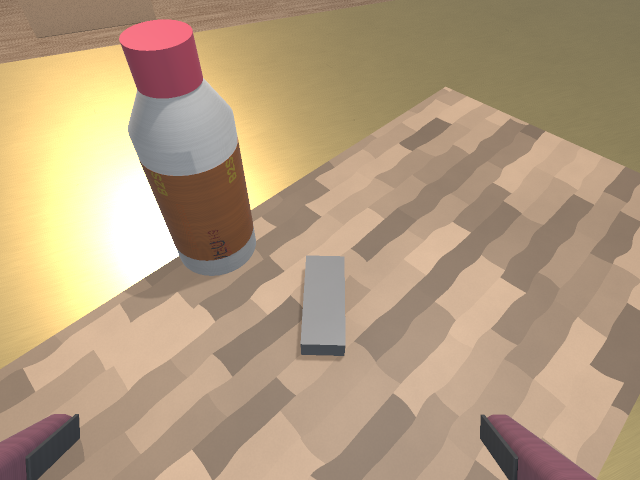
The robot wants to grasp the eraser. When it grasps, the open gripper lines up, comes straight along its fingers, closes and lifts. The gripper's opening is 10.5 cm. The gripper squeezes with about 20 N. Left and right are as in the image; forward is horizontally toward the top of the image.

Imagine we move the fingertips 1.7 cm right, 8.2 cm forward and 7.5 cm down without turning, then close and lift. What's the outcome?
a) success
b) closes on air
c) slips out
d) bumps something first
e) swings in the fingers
a

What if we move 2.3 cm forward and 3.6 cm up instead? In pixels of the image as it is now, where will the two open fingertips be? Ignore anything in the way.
[47, 274] and [502, 275]

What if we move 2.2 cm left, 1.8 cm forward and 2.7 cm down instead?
[69, 391] and [377, 392]

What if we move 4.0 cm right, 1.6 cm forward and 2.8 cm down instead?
[251, 401] and [561, 401]

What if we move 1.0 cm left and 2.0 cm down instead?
[77, 445] and [427, 446]

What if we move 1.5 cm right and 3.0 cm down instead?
[168, 456] and [498, 456]

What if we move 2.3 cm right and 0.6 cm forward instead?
[172, 401] and [556, 401]
